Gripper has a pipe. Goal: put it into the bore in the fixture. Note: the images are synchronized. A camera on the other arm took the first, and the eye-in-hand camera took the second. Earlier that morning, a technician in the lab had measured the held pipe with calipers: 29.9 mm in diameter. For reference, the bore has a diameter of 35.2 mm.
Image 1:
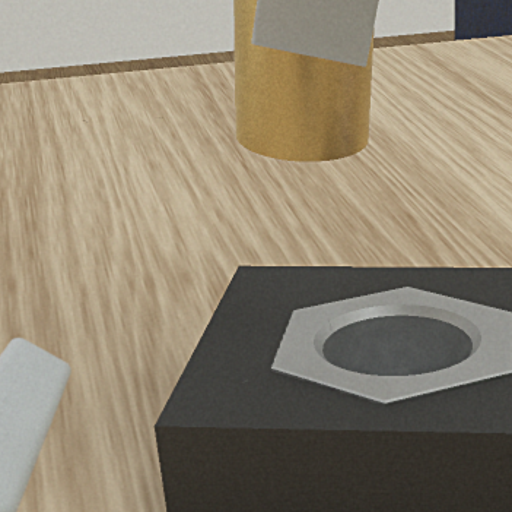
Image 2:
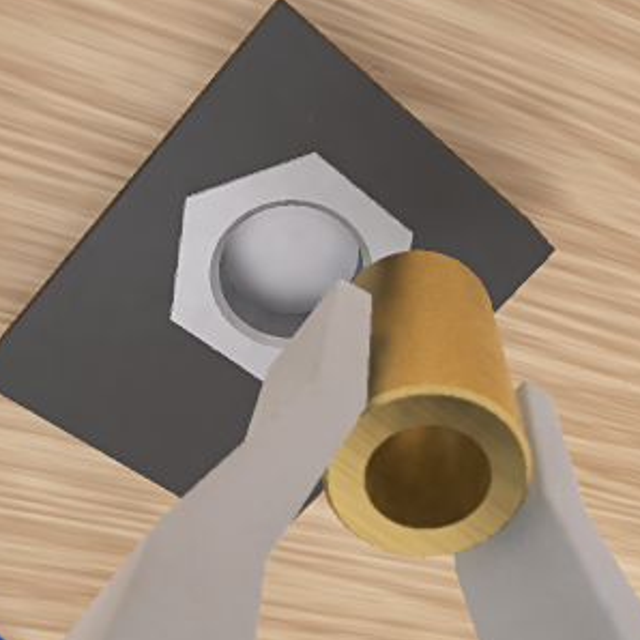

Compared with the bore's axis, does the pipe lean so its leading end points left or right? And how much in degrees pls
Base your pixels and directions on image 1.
Left, 5°
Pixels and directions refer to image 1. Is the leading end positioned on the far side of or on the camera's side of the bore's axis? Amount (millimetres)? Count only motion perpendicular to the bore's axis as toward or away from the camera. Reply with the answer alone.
Far side, 15.3 mm
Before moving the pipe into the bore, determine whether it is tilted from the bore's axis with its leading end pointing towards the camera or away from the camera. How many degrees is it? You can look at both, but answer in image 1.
Away, 5°
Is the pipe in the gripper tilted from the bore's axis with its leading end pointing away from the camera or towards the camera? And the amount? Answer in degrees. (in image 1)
Away, 5°
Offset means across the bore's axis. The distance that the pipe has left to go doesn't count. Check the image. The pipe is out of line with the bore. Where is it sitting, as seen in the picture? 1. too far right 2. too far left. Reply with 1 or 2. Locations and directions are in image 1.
2
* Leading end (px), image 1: (302, 136)
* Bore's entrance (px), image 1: (397, 338)
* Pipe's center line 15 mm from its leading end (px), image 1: (303, 69)
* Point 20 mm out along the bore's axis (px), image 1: (395, 256)
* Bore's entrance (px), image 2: (292, 277)
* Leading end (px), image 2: (416, 321)
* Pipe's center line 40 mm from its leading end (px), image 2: (425, 440)
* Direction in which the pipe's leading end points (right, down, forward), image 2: [-0.04, -0.40, 0.91]
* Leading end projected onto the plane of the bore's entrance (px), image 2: (389, 243)
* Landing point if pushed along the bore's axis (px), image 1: (314, 315)
